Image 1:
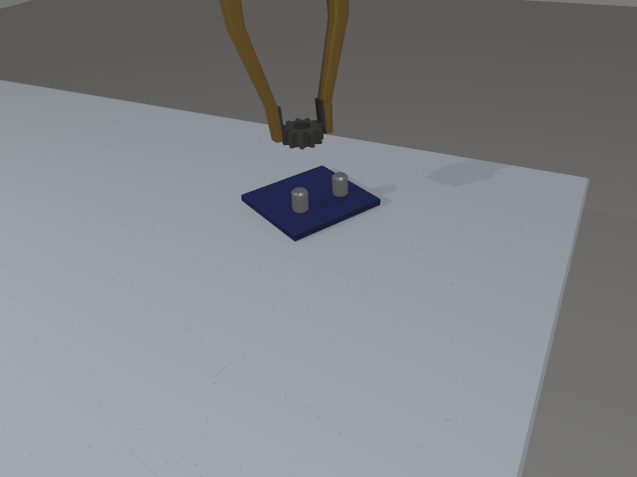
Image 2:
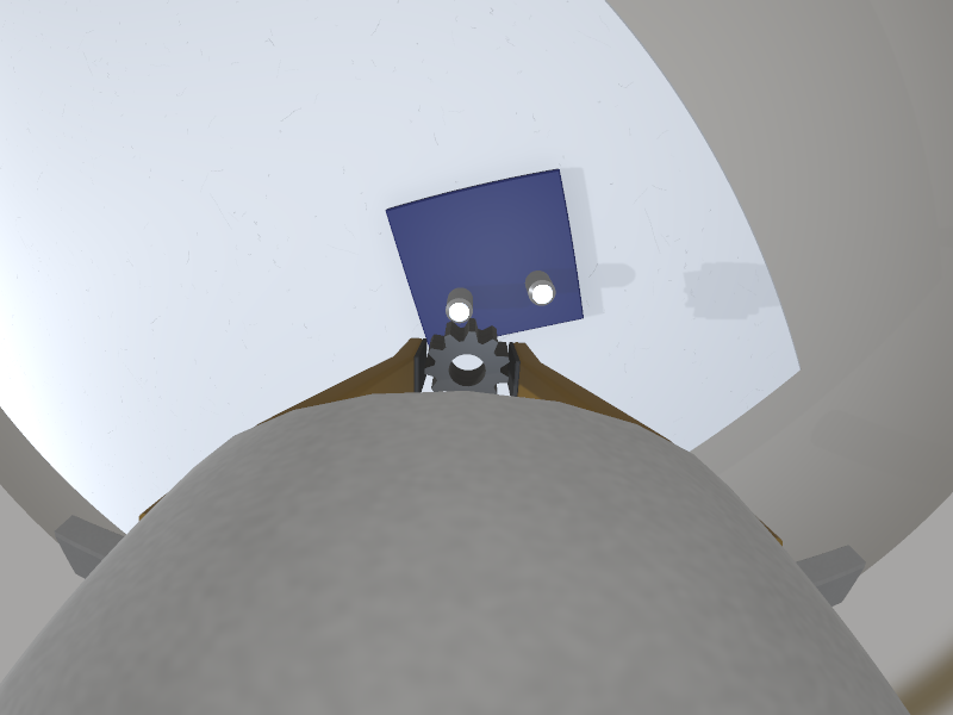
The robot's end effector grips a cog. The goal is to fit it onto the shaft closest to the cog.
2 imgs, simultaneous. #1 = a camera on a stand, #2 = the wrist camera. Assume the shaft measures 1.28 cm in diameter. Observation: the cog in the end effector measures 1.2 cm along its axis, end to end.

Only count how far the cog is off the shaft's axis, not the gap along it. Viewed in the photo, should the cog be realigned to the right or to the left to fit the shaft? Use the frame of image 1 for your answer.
Left
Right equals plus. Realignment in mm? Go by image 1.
-4.7 mm
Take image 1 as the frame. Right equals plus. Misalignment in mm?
4.7 mm
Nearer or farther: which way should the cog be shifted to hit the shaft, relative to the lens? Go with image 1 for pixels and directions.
Nearer
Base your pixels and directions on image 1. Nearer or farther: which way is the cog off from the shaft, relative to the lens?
Farther
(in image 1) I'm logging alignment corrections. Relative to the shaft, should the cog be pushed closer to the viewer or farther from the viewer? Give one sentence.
It should be pushed closer to the viewer.
